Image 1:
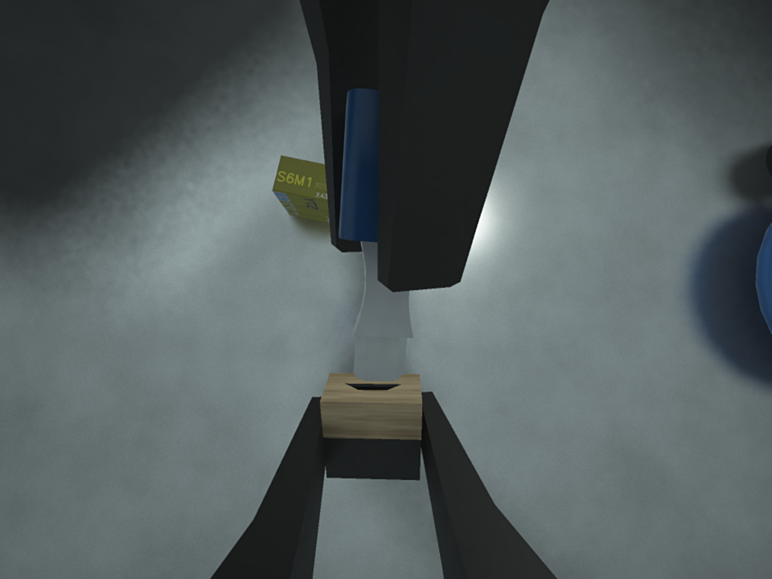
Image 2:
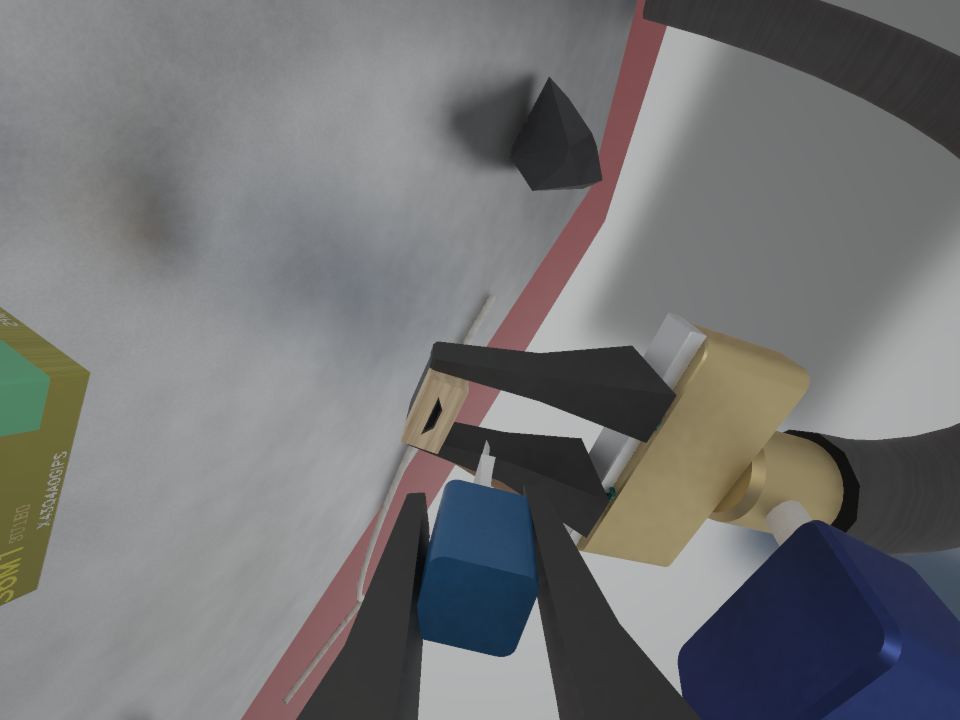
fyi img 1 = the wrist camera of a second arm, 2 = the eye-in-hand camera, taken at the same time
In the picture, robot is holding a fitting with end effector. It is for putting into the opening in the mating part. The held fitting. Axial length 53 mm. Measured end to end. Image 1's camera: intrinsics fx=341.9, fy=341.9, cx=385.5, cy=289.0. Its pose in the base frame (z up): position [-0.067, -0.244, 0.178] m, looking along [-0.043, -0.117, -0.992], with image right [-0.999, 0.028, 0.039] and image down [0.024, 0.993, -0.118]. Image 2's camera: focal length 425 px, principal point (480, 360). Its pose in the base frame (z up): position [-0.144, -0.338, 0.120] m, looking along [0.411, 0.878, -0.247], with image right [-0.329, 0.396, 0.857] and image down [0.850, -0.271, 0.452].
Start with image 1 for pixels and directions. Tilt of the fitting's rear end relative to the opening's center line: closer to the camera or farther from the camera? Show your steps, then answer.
Leading end at (378, 379)
10 mm back along its center line: (382, 335)
If it were straight, that would be at (377, 337)
The difference has a component of 2.4 px farther from the camera
At about 2.23 px/mm, that's 2.4 / 2.23 = 1.1 mm
Its rear end leans asin(1.1 / 10) = 6° that way, so its leading end points closer to the camera
Answer: Farther
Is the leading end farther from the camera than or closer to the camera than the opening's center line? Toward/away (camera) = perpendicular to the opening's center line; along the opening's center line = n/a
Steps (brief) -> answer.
Image 1: leading end at (378, 379), opening at (372, 387)
Image 2: leading end at (484, 453), opening at (433, 417)
Let g be the gap along the axis, d the offset away from image 1's camera, and s the offset to the right in image 1
s ≈ 1.4 mm
In image 1 it looks 1.4 mm out along the axis: 0.82 g + 0.57 d - 0.01 s = 1.4
In image 2 it looks 16.3 mm across the axis (right is positive): -0.98 d + 0.18 s = 16.3
Solving: g = 13.1 mm, d = -16.4 mm
Answer: Closer
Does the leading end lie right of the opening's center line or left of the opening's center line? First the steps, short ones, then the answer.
Leading end at (378, 379), opening at (372, 387)
Gap along the axis ≈ 13.2 mm
Pushed straight in, it lands at (379, 429)
Its miss has a component of 5.7 px right
Scale that way ≈ 4.01 px/mm
Offset = 5.7 / 4.01 = 1.4 mm
Answer: Right
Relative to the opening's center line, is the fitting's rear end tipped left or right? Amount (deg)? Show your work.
Leading end at (378, 379)
10 mm back along its center line: (382, 335)
If it were straight, that would be at (377, 337)
The difference has a component of 4.8 px right
At about 4.84 px/mm, that's 4.8 / 4.84 = 1.0 mm
Its rear end leans asin(1.0 / 10) = 6° that way, so its leading end points left
Answer: Right, 6°
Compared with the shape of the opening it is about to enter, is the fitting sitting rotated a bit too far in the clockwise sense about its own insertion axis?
No
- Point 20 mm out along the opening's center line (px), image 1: (371, 319)
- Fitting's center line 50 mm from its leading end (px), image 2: (474, 596)
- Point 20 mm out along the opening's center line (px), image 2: (428, 458)
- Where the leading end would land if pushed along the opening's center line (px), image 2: (483, 427)
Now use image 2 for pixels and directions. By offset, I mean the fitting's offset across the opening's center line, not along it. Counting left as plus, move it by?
16.1 mm
